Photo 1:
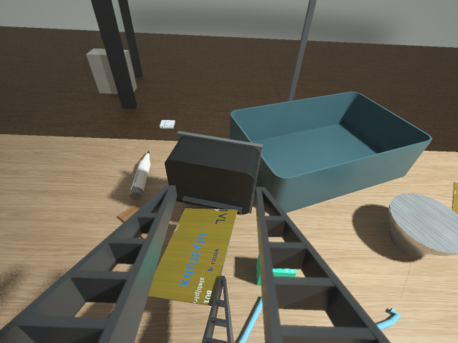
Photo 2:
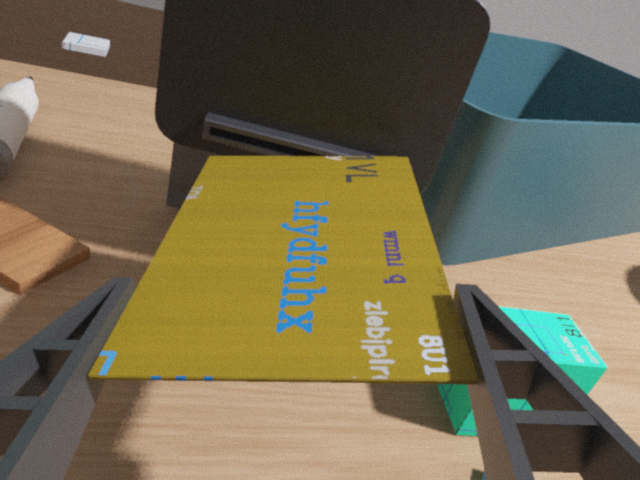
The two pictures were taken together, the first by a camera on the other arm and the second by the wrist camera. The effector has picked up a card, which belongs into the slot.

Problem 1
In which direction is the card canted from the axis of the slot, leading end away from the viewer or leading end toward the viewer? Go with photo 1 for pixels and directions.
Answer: away
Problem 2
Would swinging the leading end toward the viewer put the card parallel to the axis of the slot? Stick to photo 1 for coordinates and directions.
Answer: yes
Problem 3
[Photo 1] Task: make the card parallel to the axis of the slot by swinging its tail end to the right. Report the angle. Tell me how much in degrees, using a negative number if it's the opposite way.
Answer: 0.6
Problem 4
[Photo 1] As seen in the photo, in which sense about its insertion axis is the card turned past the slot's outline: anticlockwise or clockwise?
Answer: anticlockwise
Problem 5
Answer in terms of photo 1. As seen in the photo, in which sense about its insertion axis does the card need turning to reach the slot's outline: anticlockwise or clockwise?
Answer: clockwise
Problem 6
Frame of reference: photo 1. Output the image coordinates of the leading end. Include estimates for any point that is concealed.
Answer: [210, 209]
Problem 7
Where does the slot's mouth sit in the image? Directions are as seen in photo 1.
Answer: [211, 207]
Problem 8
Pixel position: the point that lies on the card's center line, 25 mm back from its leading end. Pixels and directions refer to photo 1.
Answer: [202, 230]
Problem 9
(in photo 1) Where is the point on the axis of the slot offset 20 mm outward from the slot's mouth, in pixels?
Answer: [205, 224]
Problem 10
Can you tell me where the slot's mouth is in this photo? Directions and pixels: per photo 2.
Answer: [308, 155]
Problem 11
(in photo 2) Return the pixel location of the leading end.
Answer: [308, 157]
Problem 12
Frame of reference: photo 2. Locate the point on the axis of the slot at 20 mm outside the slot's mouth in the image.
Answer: [304, 187]
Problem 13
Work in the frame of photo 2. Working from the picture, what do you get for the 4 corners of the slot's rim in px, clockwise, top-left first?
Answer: [209, 126], [405, 175], [402, 184], [208, 135]
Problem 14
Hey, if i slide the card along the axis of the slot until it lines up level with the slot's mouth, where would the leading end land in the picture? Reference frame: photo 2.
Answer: [309, 154]
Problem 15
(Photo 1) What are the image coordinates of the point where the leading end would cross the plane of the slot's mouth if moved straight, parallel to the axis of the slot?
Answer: [211, 207]
